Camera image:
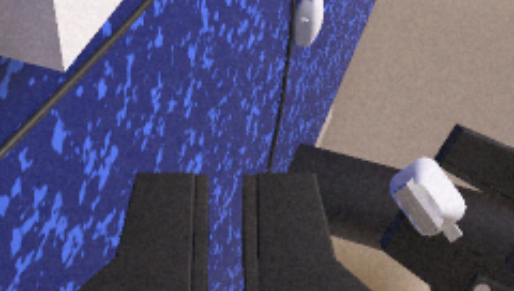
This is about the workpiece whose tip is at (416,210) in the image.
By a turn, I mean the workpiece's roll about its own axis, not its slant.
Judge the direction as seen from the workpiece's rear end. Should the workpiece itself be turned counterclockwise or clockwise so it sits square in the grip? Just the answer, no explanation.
Clockwise
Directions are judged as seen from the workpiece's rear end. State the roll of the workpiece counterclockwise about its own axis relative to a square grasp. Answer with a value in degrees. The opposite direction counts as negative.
22
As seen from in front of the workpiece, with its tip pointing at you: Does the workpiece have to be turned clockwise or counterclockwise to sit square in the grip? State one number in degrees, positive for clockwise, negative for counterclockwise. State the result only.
-22
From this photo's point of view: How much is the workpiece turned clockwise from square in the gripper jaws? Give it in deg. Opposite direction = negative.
22
